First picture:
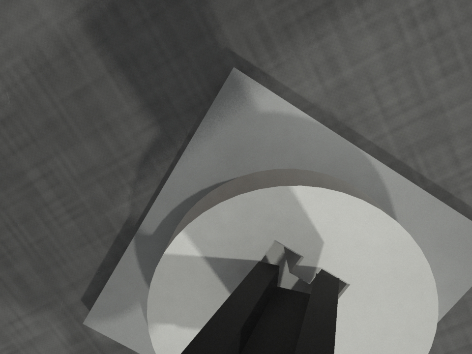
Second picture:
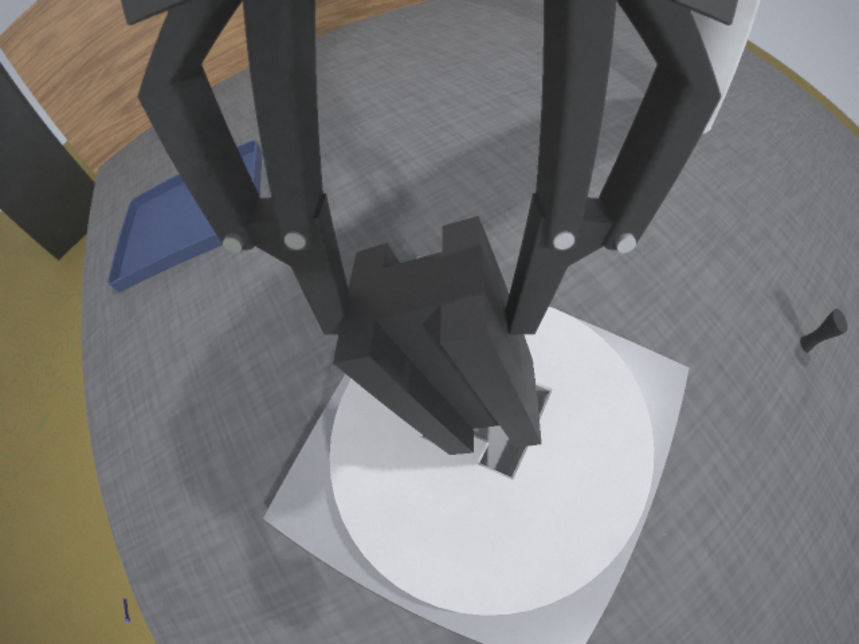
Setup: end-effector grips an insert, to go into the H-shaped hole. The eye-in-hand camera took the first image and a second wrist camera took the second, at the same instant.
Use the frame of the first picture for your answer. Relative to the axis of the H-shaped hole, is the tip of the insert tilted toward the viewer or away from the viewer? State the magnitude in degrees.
Away, 15 deg

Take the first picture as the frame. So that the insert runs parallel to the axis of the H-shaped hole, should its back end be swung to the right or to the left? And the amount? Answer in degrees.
Right, 14 deg

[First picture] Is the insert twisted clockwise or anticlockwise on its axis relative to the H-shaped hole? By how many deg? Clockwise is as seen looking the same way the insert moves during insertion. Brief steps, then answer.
Across its tip, its midline runs from (254, 298) to (334, 318)
Matched to the H-shaped hole, that would run from (260, 282) to (326, 335)
So it's rolled about 28° anticlockwise
Final answer: Anticlockwise, 28 deg

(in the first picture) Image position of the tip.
(293, 307)

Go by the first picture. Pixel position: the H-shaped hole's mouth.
(287, 295)

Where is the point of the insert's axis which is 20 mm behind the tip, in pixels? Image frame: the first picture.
(285, 327)

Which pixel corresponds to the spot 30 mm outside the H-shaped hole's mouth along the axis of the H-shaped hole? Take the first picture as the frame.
(295, 337)

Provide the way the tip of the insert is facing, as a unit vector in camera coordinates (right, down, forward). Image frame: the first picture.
[0.32, -0.05, 0.95]

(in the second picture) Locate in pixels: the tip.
(492, 407)

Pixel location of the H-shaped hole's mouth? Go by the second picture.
(487, 413)

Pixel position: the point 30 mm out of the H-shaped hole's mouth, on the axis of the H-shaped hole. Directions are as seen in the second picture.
(491, 397)

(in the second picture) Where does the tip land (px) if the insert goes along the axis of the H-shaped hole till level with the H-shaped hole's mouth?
(491, 412)

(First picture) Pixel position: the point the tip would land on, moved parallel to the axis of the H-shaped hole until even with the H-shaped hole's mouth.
(290, 295)
